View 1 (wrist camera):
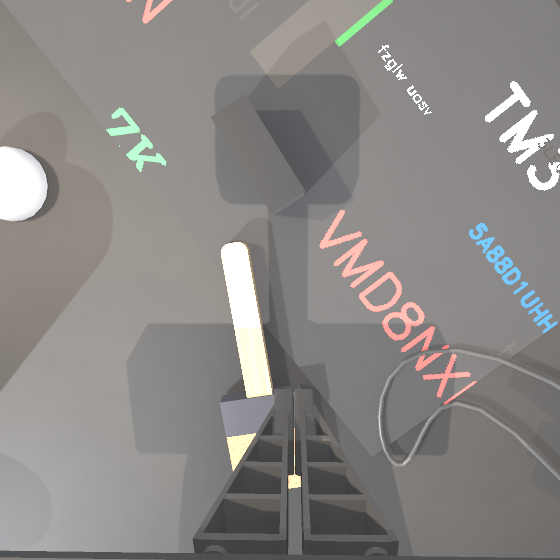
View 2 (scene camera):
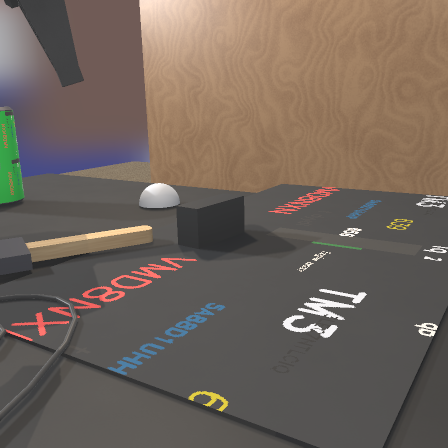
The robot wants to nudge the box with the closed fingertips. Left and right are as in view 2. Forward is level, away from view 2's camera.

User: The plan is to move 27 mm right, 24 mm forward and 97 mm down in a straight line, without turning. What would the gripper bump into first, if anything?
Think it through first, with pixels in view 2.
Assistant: Path of the gripper's tip: (73, 83) to (125, 203)
Height above the table: 139 mm to 41 mm
Nothing is in the way.
Answer: Nothing
